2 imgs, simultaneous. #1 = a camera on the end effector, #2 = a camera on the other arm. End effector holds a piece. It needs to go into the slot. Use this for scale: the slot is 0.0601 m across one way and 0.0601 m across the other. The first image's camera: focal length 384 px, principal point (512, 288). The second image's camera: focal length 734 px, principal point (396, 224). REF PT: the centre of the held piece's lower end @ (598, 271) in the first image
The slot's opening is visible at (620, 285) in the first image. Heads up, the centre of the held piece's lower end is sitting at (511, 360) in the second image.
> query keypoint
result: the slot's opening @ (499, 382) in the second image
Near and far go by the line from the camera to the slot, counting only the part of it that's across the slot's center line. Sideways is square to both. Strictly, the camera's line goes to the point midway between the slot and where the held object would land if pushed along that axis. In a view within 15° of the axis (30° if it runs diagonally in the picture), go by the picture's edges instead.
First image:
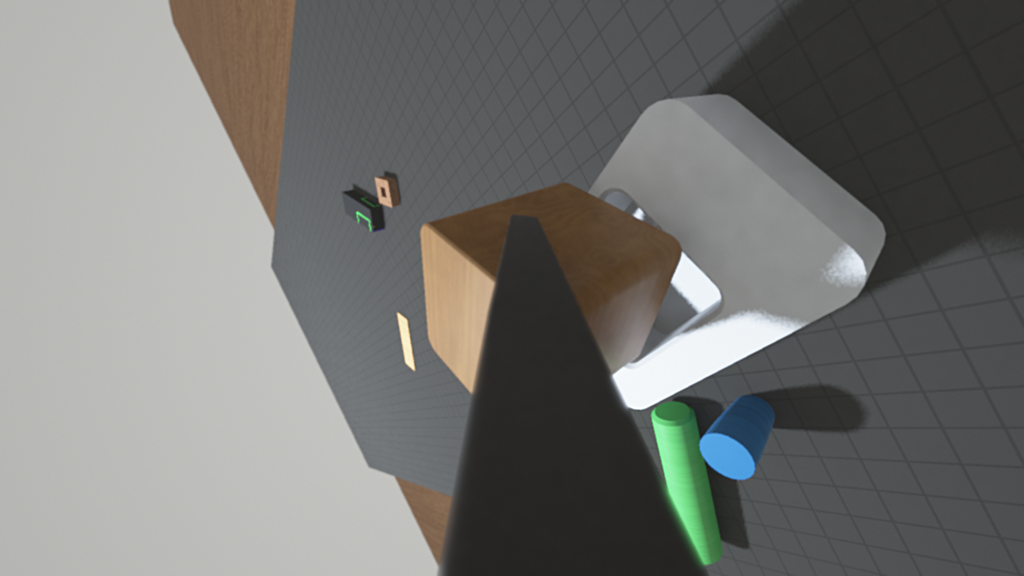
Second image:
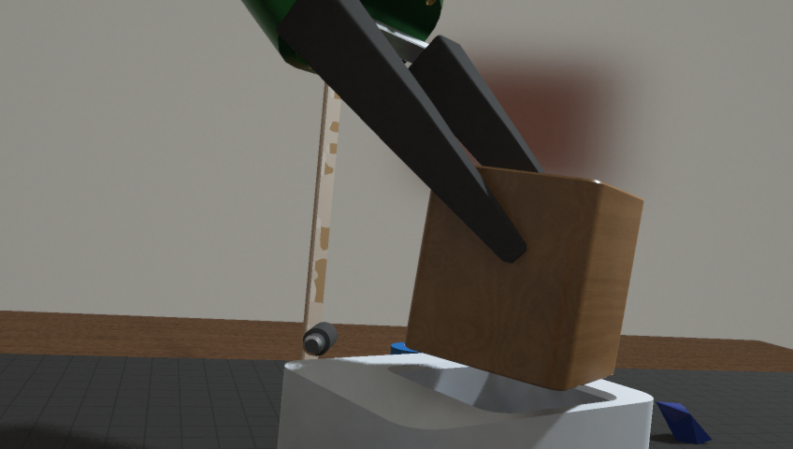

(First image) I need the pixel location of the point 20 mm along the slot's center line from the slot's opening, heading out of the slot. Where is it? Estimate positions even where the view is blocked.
(593, 302)
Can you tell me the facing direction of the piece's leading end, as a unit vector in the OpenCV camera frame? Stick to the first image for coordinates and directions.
[0.76, -0.35, 0.54]
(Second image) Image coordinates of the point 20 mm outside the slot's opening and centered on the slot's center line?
(504, 328)
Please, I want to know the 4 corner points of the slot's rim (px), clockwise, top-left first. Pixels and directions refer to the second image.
(385, 367), (502, 359), (619, 397), (496, 413)
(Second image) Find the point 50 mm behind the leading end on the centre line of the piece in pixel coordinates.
(535, 220)
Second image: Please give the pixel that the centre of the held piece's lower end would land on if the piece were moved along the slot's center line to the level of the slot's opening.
(508, 389)
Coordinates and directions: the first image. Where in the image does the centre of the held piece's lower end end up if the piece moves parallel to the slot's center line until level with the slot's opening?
(612, 263)
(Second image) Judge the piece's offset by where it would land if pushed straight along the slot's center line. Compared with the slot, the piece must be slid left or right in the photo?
Left
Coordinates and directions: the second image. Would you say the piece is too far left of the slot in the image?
No
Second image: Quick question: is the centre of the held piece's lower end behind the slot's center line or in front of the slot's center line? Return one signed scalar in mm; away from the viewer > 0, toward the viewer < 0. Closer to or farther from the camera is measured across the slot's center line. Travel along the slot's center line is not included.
-9.8
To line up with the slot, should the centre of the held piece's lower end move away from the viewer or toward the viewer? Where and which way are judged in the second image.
Away
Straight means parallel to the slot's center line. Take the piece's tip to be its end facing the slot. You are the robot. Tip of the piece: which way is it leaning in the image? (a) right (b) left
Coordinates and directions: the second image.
b
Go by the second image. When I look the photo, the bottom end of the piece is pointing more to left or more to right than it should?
left
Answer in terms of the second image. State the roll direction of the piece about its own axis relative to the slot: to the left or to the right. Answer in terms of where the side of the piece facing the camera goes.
Right
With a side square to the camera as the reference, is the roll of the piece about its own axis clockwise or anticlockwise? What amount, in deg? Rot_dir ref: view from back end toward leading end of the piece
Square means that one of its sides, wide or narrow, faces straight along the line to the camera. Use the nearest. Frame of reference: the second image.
Clockwise, 22 degrees
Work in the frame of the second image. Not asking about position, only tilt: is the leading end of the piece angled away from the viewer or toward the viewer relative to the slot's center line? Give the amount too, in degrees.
Toward, 1 degree
